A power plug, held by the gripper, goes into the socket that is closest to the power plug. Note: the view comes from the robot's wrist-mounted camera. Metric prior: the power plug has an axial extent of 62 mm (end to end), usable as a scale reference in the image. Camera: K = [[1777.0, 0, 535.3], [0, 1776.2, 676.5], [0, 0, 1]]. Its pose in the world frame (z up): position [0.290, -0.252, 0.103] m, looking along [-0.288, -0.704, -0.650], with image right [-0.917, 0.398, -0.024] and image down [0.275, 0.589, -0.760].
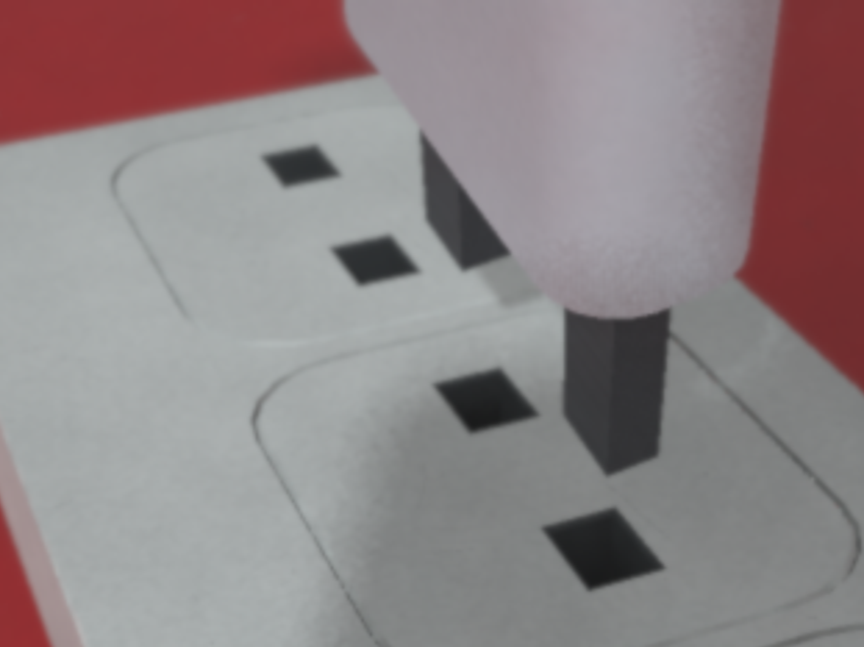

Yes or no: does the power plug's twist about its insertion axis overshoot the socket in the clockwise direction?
No
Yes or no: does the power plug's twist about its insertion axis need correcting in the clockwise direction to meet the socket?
Yes
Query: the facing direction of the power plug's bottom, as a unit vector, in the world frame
[-0.08, -0.25, -0.96]
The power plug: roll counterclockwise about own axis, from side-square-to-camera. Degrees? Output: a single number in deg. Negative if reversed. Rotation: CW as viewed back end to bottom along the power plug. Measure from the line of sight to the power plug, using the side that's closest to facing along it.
+27
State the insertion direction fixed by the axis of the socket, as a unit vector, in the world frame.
[0.00, 0.00, -1.00]
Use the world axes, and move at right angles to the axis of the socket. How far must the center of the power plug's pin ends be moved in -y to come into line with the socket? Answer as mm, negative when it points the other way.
0.0
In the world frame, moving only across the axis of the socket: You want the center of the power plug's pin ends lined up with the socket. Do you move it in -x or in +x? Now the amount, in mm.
-x, 0.1 mm
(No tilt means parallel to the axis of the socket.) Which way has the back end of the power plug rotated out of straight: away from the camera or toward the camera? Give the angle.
Toward the camera, 15°
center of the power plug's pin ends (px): [535, 337]
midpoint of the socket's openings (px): [540, 469]
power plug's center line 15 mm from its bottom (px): [536, 169]
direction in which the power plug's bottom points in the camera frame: [0.00, 0.56, 0.83]
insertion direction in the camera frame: [0.02, 0.76, 0.65]
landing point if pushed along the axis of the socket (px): [539, 469]
